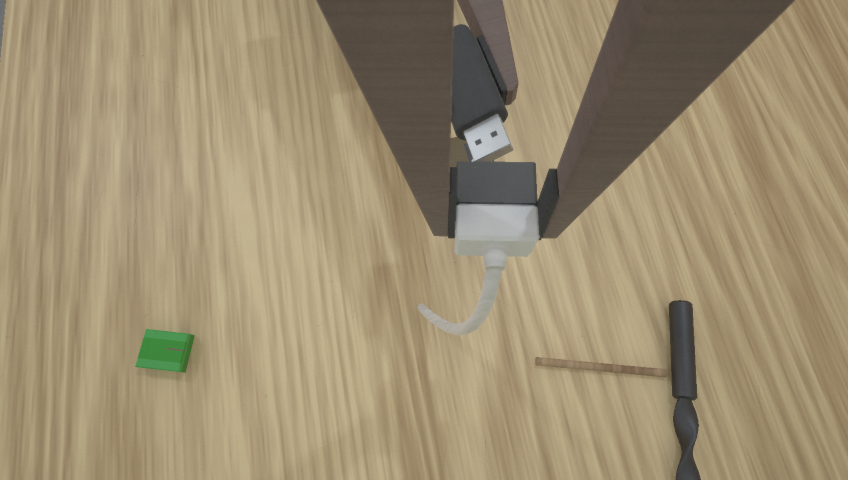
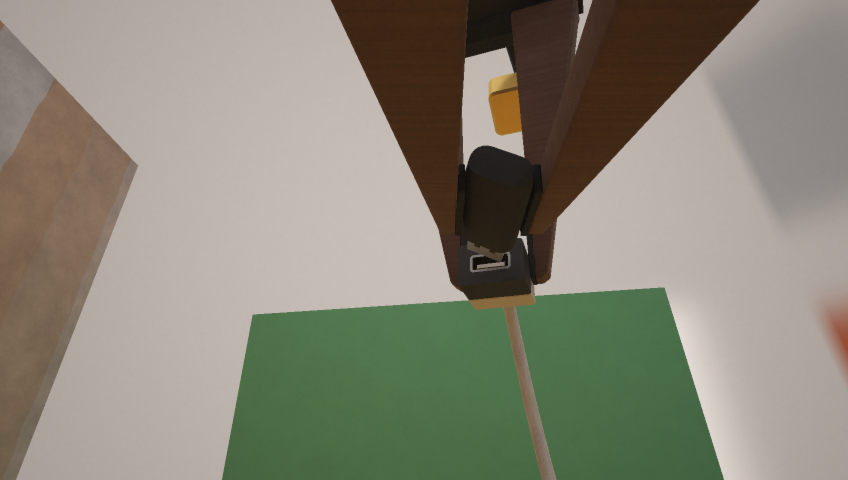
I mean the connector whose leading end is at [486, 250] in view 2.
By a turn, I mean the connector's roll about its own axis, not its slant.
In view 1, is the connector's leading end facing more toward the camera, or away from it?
Toward
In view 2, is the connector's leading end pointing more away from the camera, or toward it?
Away
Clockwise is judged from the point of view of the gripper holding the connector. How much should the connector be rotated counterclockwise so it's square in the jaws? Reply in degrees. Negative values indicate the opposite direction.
+24
